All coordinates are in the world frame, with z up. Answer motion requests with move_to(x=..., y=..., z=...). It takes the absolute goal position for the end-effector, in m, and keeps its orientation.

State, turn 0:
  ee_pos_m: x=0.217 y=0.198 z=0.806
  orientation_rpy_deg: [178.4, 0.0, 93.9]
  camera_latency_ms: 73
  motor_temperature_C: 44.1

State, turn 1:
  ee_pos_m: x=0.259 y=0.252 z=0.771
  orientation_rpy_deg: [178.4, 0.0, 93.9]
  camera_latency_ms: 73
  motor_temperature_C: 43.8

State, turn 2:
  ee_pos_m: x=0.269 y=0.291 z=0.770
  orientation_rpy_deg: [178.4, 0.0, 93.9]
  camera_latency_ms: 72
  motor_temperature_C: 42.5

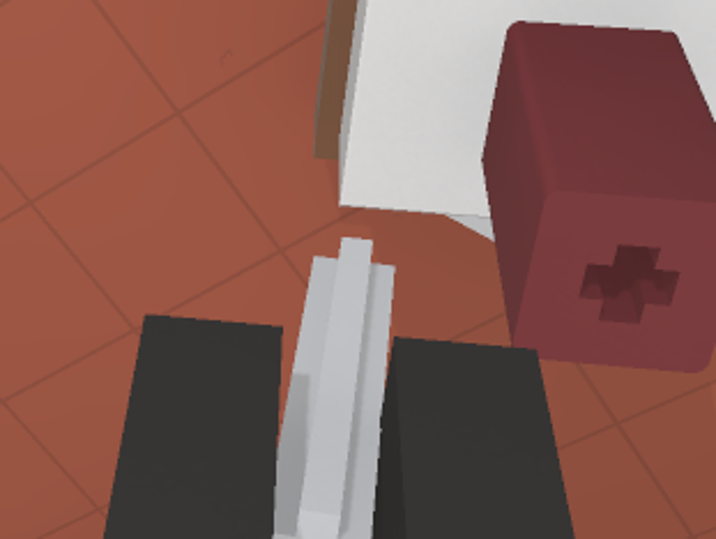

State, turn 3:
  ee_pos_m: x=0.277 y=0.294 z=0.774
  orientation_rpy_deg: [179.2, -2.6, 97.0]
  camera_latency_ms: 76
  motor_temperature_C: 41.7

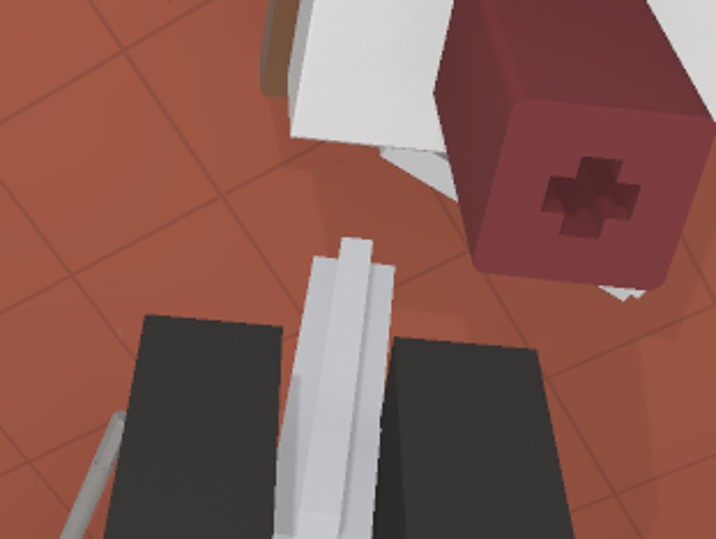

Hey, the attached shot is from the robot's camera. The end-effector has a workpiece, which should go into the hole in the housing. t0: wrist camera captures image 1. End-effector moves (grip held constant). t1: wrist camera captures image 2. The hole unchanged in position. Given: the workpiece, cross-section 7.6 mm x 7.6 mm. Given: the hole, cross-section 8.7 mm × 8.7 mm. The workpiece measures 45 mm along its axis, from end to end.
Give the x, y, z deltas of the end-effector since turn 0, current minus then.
x=0.060 y=0.096 z=-0.032
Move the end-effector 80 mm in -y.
move_to(x=0.277, y=0.214, z=0.774)
